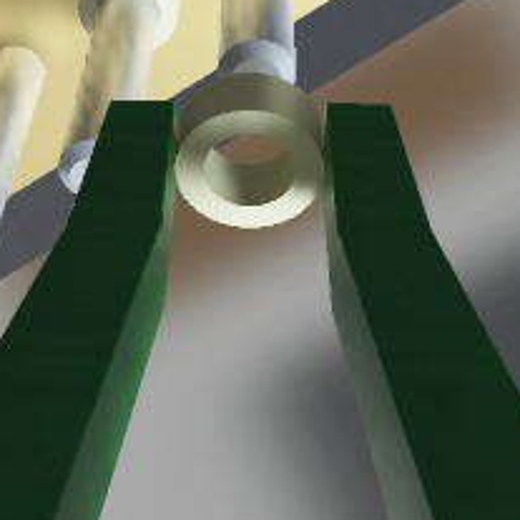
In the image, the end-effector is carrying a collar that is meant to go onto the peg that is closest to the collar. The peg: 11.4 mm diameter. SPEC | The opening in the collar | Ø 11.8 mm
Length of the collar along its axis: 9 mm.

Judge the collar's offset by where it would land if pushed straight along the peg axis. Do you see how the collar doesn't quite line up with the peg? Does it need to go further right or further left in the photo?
It needs to go further right.
